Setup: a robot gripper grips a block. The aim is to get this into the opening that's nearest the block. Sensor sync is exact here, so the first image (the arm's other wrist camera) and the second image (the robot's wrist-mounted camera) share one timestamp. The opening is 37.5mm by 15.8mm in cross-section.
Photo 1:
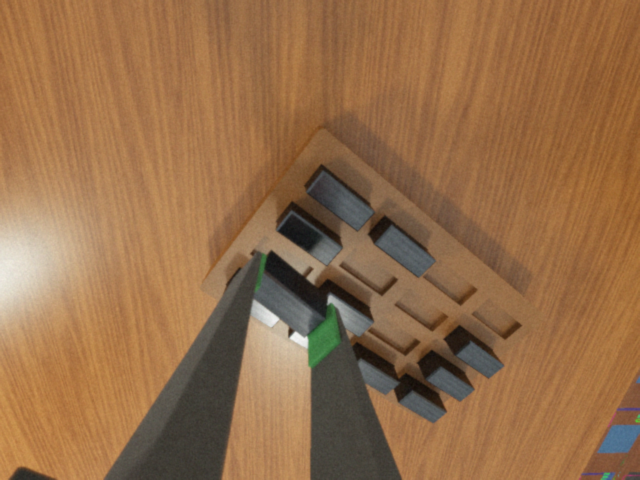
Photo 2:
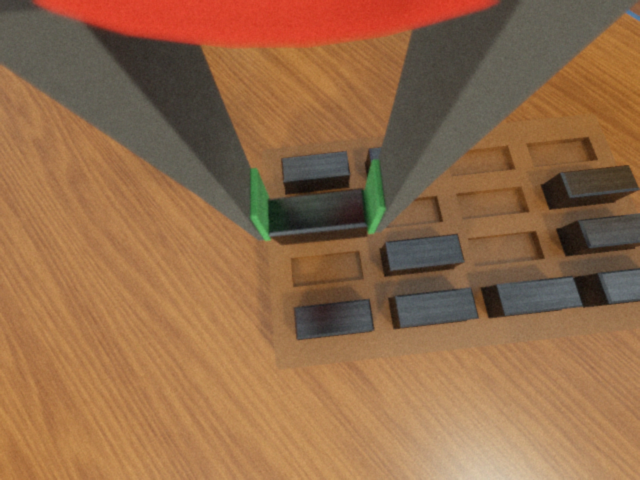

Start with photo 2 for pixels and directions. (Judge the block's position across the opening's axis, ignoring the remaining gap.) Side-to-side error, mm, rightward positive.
-2 mm

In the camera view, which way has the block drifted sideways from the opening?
To the left

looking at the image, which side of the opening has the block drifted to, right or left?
left

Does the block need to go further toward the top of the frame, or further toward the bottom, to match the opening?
Further toward the bottom

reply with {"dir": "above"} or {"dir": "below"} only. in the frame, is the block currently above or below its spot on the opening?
{"dir": "above"}

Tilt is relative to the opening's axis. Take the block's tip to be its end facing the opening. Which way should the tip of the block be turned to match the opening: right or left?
Left

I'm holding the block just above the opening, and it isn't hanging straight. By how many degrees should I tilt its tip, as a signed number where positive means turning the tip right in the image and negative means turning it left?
-7°

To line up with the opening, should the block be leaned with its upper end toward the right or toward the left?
Its upper end should be leaned toward the right.

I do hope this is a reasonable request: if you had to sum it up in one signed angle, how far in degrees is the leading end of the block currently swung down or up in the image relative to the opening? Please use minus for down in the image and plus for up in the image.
+5°

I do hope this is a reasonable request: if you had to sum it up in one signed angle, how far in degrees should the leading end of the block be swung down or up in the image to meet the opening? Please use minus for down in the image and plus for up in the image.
-5°

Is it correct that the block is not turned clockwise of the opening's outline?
No
